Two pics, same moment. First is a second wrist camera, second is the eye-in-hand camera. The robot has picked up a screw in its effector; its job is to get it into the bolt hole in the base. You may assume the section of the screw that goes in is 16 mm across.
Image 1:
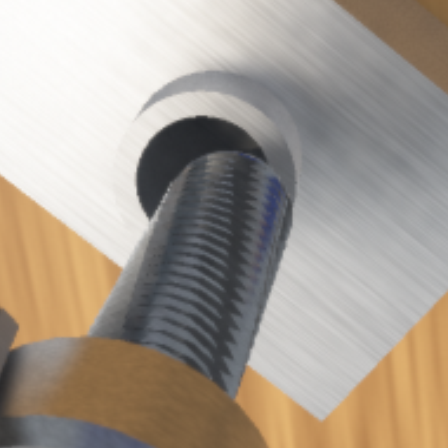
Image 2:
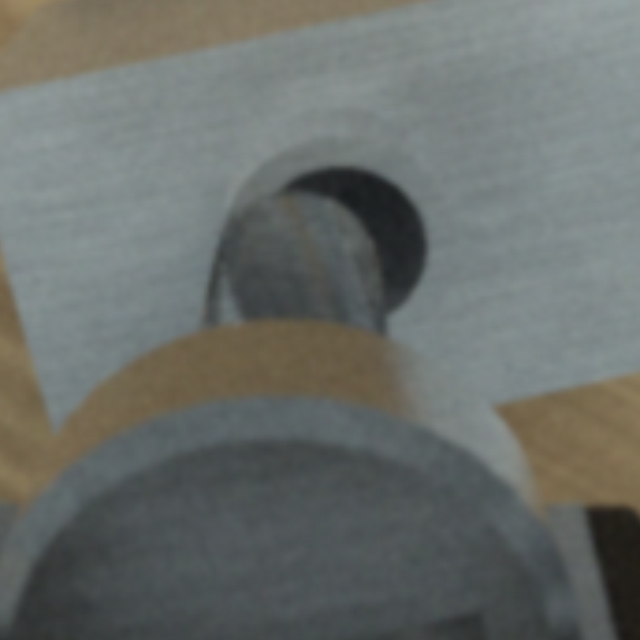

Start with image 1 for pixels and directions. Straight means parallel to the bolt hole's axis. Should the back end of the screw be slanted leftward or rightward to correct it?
It should be slanted rightward.

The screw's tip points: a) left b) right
b

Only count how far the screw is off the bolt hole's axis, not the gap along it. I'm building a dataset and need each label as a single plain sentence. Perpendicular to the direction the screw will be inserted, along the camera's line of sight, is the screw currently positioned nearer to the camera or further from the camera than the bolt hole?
It is positioned further from the camera.

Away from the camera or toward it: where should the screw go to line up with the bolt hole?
Toward it

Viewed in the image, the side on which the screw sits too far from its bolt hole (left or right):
Right

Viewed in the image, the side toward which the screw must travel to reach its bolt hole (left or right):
Left

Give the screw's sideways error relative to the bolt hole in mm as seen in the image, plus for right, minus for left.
+4.3 mm

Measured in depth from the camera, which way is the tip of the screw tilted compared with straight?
Toward the camera
